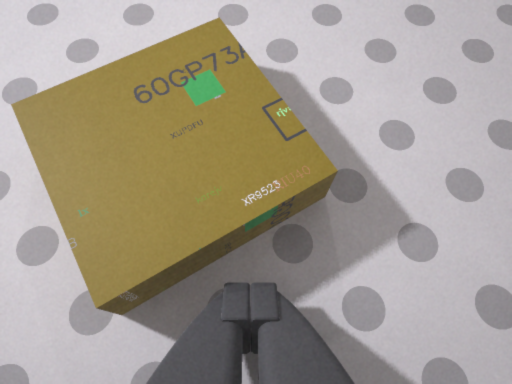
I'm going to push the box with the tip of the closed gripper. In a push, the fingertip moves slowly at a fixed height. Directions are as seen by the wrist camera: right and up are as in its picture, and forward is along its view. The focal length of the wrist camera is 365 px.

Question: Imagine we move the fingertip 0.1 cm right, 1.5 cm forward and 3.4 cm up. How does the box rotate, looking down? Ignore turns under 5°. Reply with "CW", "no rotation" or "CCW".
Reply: CCW

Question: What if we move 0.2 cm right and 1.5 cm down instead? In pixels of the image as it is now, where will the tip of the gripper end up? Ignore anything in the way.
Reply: [256, 338]

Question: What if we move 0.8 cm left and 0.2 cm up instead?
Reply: [229, 293]

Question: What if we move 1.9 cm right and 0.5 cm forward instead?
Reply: [300, 295]
